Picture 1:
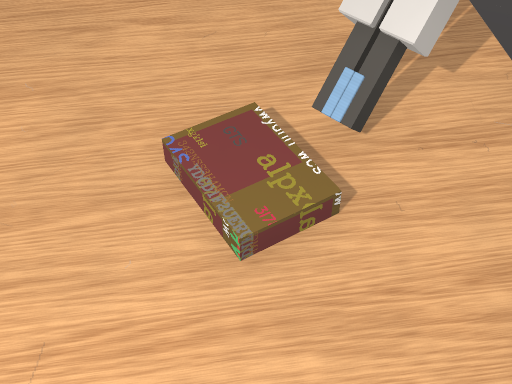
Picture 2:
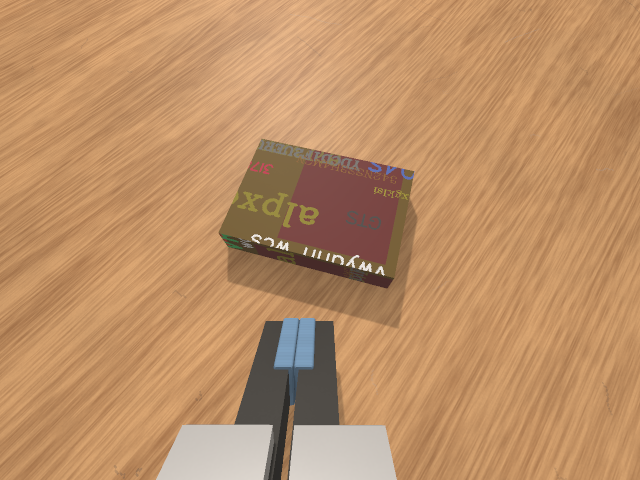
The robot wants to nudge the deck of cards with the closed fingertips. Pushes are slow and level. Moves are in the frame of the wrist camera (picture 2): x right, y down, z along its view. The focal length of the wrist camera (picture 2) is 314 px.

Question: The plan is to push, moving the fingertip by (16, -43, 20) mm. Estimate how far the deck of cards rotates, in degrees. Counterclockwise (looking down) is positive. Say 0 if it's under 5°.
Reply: 17

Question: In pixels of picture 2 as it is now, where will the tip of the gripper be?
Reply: (335, 234)

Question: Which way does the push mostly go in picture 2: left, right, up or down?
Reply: up

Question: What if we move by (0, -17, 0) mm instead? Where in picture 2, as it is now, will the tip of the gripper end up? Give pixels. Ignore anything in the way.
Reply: (300, 295)

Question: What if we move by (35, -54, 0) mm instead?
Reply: (381, 209)

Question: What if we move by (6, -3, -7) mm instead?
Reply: (312, 332)
